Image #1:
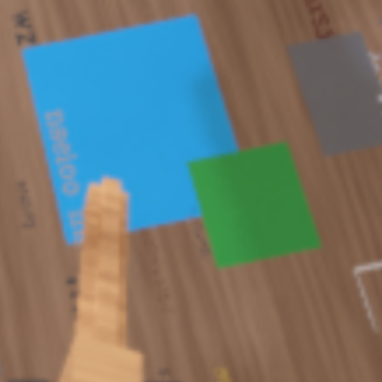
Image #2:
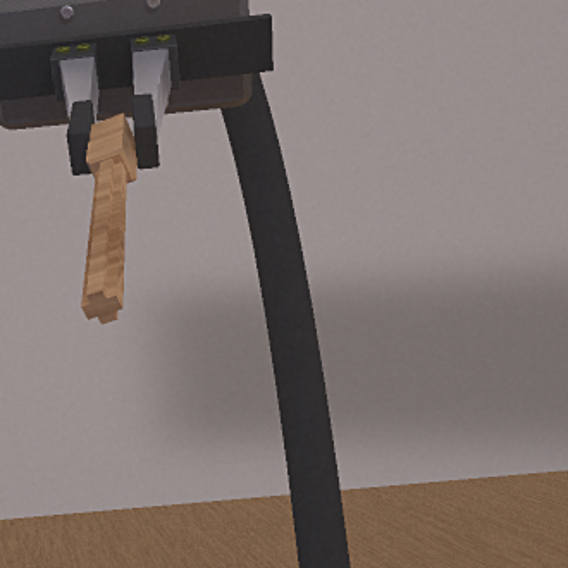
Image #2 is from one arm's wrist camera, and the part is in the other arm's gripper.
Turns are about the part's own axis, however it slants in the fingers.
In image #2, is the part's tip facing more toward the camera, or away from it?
toward

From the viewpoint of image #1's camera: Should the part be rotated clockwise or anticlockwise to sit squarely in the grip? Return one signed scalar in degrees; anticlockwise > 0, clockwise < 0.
17
